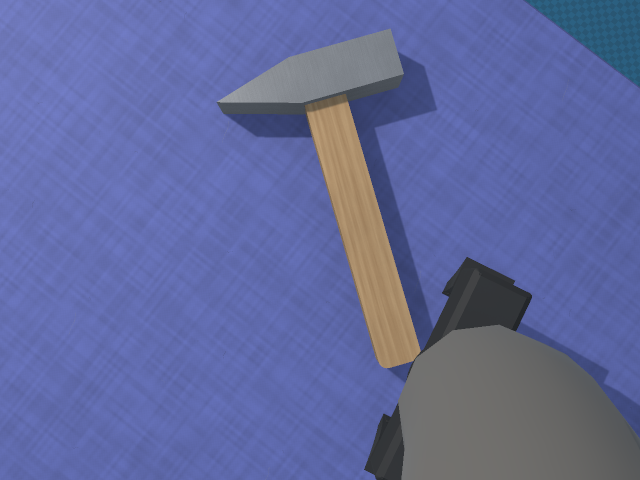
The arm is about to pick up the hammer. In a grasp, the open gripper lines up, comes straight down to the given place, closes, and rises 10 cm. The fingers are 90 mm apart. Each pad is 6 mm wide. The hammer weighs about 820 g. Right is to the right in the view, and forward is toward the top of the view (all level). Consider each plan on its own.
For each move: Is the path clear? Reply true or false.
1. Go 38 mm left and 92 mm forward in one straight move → true
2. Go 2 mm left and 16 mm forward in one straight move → true
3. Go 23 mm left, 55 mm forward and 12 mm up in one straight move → true
